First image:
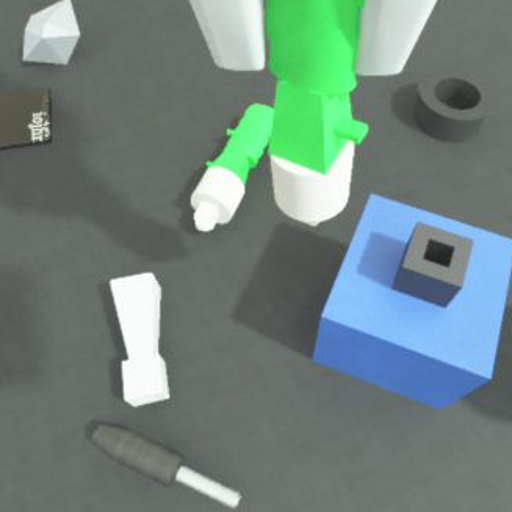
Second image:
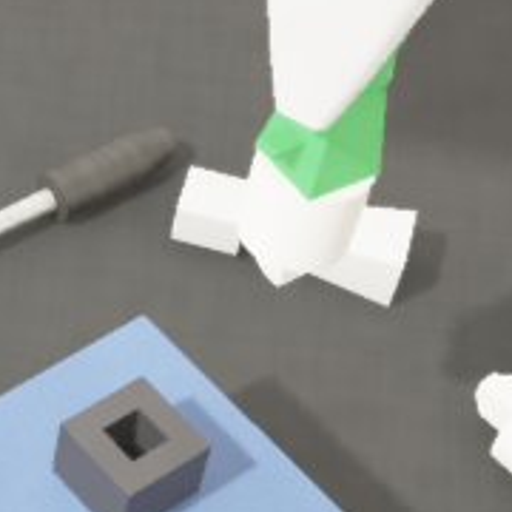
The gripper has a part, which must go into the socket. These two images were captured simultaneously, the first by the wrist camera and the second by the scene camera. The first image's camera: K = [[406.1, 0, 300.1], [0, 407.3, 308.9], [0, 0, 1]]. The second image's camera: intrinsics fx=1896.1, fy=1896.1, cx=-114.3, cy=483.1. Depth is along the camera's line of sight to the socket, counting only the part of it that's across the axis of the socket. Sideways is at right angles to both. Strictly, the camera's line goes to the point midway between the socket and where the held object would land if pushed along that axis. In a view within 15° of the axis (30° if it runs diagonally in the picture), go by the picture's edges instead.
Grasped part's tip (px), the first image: [311, 219]
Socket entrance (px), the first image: [439, 253]
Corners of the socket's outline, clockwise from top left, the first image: [429, 238], [454, 247], [449, 268], [422, 259]
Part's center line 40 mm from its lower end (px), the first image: [311, 32]
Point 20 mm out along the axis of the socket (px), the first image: [475, 194]
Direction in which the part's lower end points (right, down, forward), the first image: [0.02, 0.44, 0.90]
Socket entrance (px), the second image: [135, 434]
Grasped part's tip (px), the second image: [278, 276]
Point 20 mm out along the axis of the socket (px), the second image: [158, 338]
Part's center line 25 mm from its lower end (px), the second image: [324, 137]
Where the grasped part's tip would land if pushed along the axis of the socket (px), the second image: [270, 301]
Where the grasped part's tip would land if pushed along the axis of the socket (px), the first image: [309, 233]
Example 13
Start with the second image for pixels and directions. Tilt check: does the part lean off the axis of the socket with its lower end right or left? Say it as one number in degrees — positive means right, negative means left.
-1
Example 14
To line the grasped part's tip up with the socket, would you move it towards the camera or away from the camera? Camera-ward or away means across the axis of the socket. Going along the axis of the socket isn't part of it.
Towards
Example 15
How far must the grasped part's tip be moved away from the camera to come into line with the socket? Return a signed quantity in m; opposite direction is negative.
-0.028
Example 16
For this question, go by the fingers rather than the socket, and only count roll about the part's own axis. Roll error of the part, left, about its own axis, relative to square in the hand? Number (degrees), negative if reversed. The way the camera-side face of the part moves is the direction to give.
26
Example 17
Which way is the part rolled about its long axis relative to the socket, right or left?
Left
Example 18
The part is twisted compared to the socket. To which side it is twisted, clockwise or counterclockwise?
Clockwise
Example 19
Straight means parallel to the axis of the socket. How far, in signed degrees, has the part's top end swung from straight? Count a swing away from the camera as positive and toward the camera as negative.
+3°
